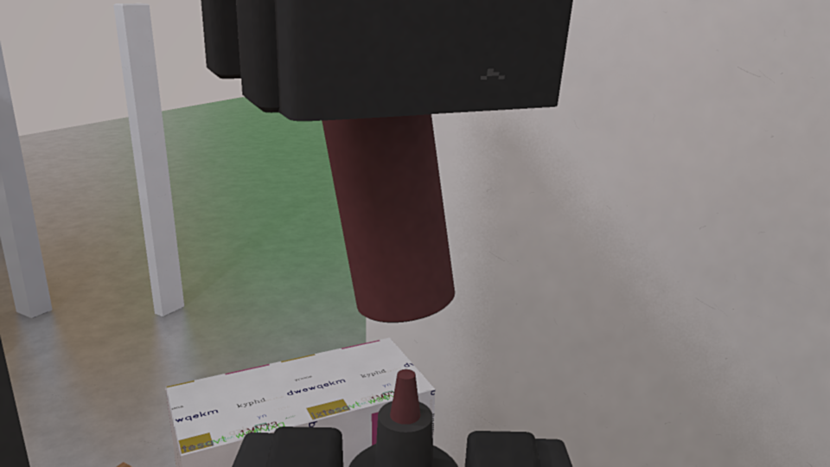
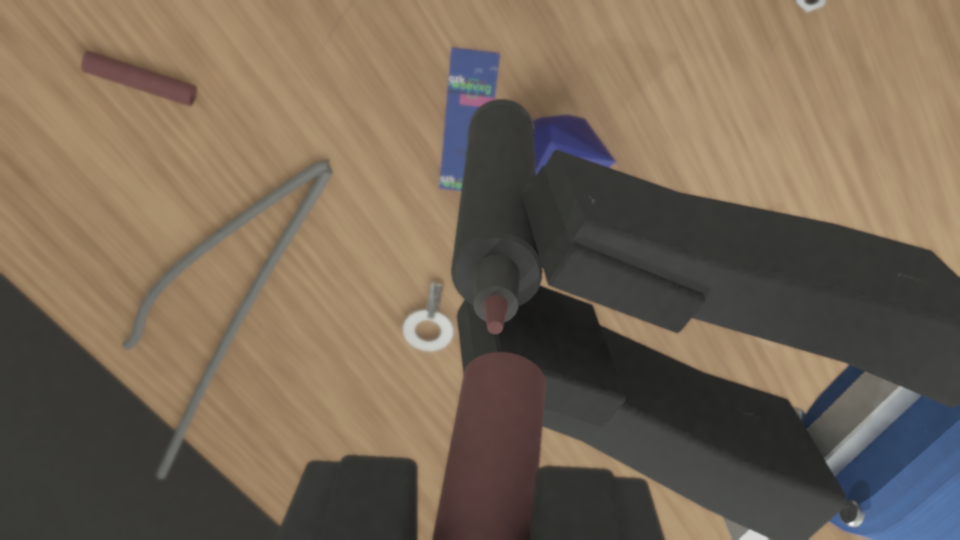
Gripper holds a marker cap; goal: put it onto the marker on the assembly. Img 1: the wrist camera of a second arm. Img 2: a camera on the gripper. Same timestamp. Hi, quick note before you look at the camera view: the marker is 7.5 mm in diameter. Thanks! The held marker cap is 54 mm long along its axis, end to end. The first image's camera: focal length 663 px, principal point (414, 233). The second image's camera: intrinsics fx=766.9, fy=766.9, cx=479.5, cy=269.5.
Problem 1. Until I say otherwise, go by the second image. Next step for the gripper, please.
Swing the marker cap's rear end 5 degrees right and 8 degrees to the near side, pivoting on its leading end. Move the marker cap 1 mm left and 1 mm to the near side. Then push it straight on.
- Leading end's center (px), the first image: (406, 300)
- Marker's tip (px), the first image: (406, 374)
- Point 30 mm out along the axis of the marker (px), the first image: (412, 126)
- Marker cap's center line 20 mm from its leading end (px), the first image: (378, 124)
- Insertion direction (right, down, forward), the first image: [-0.03, 0.94, 0.35]
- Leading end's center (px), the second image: (504, 380)
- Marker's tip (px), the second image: (495, 327)
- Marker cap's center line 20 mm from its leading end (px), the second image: (487, 509)
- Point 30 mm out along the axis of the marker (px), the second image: (490, 483)
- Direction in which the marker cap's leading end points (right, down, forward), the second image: [0.12, -0.63, 0.77]
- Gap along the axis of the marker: 11 mm
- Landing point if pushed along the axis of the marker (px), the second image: (505, 333)
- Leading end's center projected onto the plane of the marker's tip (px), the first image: (404, 382)
